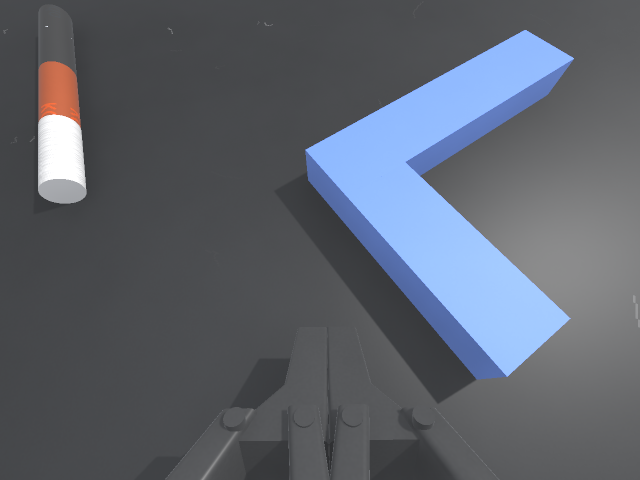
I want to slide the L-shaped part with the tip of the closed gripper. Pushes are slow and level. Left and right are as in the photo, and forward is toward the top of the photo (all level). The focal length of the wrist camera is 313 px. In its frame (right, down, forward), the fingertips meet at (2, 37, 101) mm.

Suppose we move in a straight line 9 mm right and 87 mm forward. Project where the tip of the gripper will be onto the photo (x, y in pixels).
(344, 146)

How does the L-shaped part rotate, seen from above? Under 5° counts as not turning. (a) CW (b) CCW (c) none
a

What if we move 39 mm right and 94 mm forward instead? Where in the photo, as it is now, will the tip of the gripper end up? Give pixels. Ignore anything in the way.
(412, 133)
